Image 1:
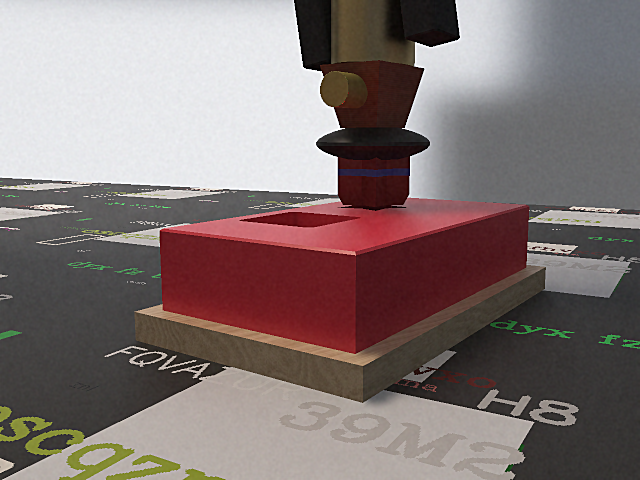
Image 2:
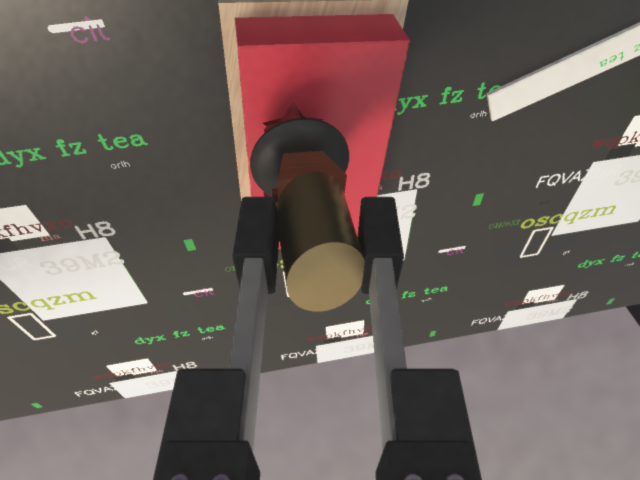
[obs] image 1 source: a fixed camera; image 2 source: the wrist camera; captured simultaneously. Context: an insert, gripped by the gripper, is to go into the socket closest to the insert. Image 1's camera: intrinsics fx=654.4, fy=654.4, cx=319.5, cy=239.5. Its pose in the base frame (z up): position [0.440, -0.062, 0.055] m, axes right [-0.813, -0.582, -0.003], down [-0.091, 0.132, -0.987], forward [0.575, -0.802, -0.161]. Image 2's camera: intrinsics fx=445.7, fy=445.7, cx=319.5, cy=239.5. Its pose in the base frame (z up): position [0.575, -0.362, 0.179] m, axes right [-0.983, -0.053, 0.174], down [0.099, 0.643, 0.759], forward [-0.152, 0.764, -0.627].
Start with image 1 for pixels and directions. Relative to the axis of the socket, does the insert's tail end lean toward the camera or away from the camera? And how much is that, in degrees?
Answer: 0°

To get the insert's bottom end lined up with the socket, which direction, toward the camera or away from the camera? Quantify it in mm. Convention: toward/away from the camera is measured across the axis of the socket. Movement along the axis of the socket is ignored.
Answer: 0.0 mm

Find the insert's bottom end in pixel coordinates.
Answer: (372, 203)

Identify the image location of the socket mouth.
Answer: (372, 206)

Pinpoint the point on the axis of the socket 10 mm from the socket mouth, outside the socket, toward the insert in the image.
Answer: (372, 176)

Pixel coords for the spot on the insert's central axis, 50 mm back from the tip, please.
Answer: (373, 51)

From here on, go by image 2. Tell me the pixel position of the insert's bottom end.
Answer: (293, 130)

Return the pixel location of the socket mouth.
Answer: (292, 129)

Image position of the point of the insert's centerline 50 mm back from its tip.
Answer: (313, 221)

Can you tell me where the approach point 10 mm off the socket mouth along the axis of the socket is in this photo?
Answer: (296, 144)

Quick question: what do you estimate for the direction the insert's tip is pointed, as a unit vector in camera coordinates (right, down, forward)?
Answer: [-0.17, -0.76, 0.63]

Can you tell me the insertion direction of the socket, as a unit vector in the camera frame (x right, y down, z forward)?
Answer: [-0.17, -0.76, 0.63]

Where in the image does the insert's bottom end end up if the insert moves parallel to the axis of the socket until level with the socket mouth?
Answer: (292, 129)

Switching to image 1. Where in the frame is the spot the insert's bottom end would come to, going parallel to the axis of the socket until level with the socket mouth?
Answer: (372, 206)
